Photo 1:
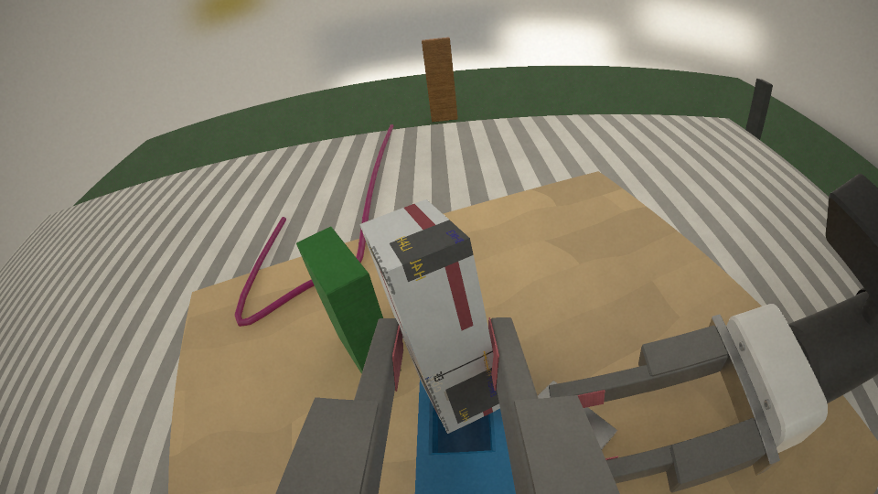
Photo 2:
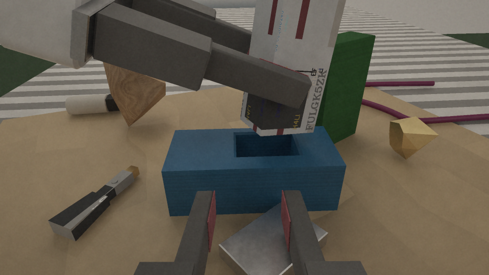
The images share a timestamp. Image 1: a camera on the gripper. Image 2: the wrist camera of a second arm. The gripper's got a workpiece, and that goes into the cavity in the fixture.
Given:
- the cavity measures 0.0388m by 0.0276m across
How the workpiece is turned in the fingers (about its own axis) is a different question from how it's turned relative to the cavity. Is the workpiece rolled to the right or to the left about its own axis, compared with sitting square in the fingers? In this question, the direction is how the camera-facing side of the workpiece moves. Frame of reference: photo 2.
right
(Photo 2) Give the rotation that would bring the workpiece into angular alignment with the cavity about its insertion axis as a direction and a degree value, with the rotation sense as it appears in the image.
clockwise 24 deg
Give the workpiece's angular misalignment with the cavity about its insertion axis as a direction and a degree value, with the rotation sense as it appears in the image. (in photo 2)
anticlockwise 24 deg
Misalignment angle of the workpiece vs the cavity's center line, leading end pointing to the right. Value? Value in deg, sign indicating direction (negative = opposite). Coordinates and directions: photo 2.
-7
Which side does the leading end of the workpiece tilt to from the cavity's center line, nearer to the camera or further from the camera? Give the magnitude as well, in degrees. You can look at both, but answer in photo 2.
8° nearer
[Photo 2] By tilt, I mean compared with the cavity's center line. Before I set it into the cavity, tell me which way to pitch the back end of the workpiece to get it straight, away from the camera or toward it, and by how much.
Toward the camera by 8°
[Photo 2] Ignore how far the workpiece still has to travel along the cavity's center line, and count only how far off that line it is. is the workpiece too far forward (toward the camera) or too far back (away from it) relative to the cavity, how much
too far back, 1.1 mm
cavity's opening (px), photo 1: (461, 413)
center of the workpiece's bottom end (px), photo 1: (458, 391)
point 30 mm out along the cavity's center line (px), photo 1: (456, 383)
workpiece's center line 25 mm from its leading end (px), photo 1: (447, 356)
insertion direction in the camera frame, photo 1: [0.10, 0.76, 0.64]
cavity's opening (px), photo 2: (266, 143)
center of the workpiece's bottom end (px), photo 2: (276, 126)
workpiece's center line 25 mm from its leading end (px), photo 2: (283, 86)
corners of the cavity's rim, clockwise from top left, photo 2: (235, 133), (292, 131), (300, 153), (236, 155)
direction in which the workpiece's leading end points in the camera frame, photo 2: [-0.13, 0.91, 0.39]
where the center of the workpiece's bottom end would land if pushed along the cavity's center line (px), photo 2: (275, 142)
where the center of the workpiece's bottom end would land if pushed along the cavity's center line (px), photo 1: (460, 403)
